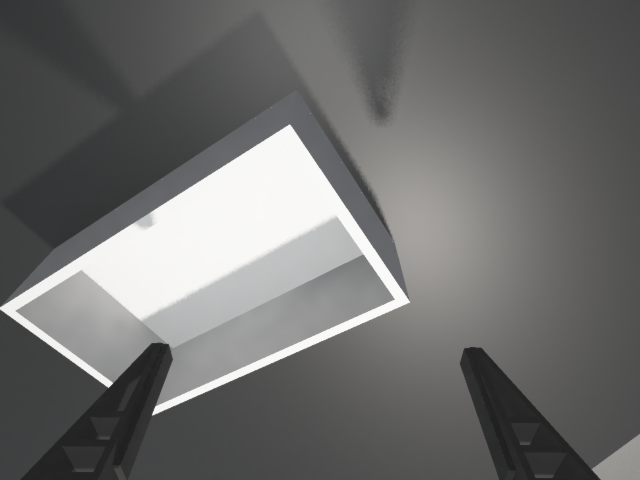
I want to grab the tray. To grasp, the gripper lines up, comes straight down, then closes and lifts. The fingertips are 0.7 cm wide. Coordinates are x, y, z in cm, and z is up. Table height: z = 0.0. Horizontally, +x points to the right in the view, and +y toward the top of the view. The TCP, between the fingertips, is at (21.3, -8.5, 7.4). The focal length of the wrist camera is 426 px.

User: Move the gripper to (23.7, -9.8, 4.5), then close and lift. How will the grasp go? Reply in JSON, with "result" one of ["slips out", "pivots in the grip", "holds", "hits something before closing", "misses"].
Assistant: {"result": "misses"}

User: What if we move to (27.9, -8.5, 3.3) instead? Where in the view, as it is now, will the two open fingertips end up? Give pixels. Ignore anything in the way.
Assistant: (388, 264) and (614, 267)

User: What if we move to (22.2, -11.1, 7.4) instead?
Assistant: (216, 408) and (475, 412)
